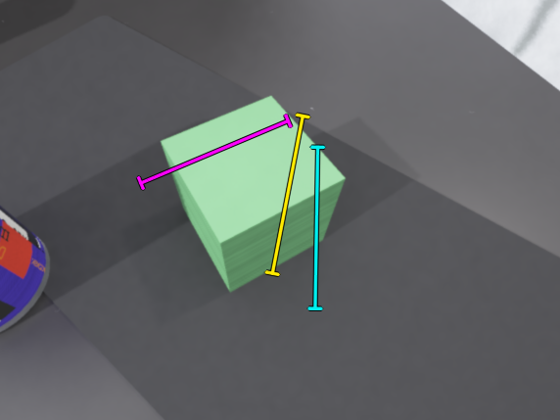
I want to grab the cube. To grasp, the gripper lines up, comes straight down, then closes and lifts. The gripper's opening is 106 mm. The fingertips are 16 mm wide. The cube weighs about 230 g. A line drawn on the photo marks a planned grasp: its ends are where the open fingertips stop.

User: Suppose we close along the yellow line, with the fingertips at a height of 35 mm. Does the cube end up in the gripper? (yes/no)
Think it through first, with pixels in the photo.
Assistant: Open fingertips: (272, 273) and (302, 115)
Way in: clear.
The fingers overlap it by 29 mm from their tips.
They meet a corner or a slope.
That's too steep for friction to hold.
Answer: no
